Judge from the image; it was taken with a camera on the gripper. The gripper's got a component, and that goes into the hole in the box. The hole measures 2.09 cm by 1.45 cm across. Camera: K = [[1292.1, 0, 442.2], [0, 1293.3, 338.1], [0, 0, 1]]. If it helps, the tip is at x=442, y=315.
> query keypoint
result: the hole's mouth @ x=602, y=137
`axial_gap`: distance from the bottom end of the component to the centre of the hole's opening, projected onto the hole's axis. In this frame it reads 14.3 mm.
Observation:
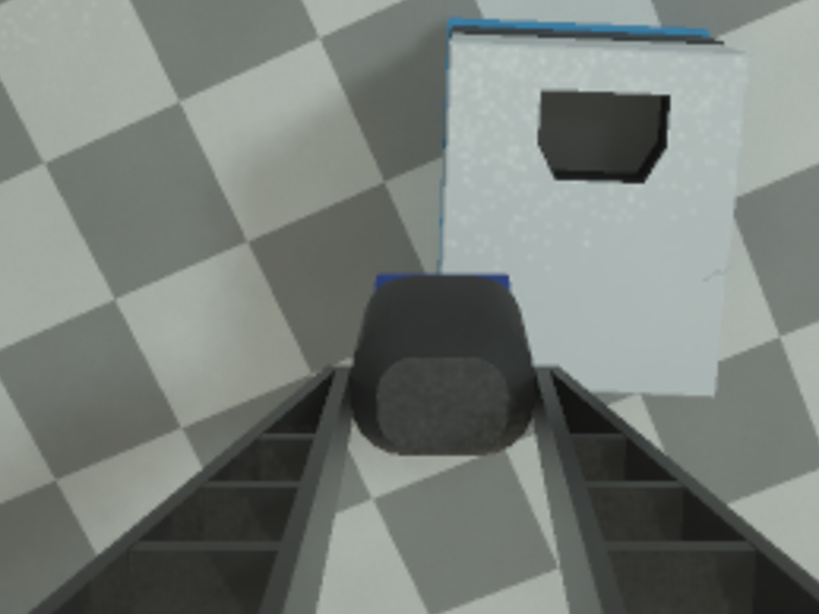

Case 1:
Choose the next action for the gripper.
Twist the component 2° clockwise, as seen from its tail end. Move the component 25.5 mm right and 26.3 mm up in the image. Then push it straight in.
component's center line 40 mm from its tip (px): x=442, y=391
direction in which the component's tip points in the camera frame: [0.00, -0.26, 0.97]
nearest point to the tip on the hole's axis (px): x=610, y=149
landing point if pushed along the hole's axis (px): x=445, y=293
